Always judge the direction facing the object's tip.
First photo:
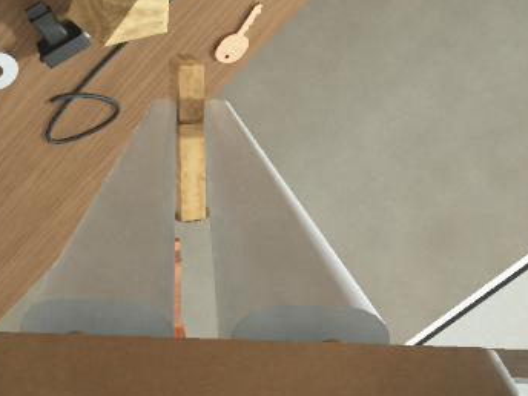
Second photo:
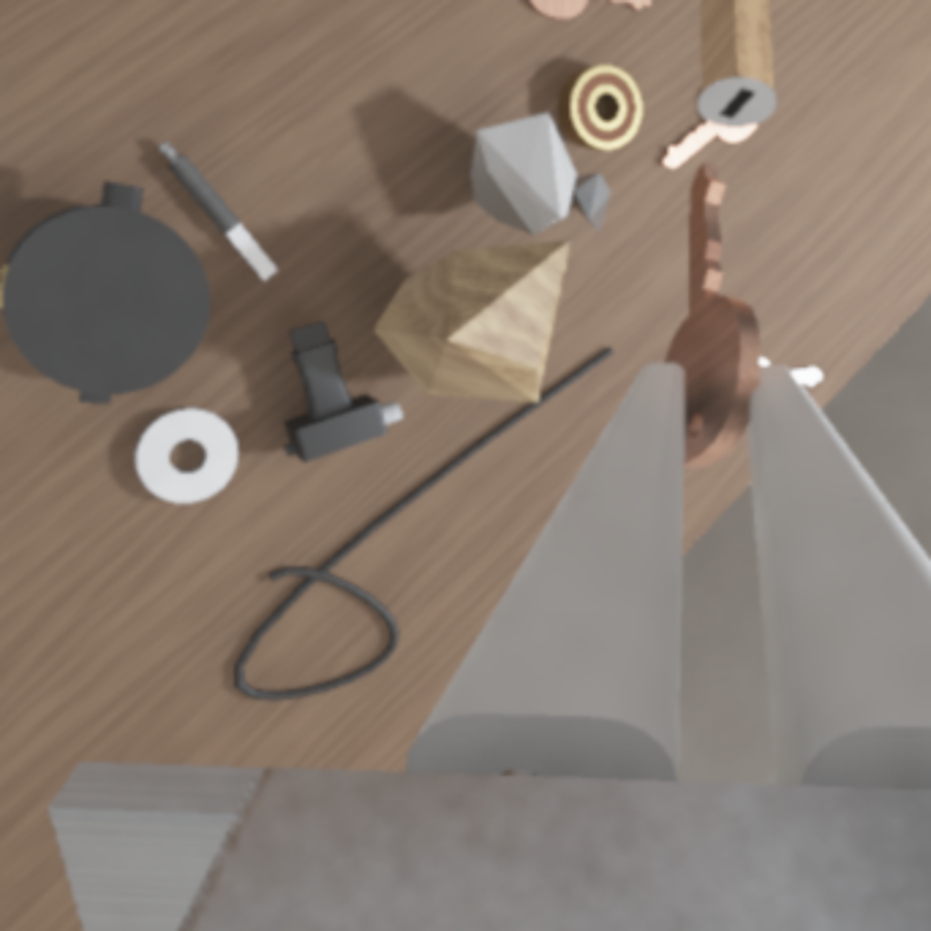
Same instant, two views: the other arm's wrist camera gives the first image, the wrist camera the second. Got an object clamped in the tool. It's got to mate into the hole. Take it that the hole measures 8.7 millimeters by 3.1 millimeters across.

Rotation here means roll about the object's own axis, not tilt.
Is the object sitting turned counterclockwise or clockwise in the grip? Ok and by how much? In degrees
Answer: 28° counterclockwise
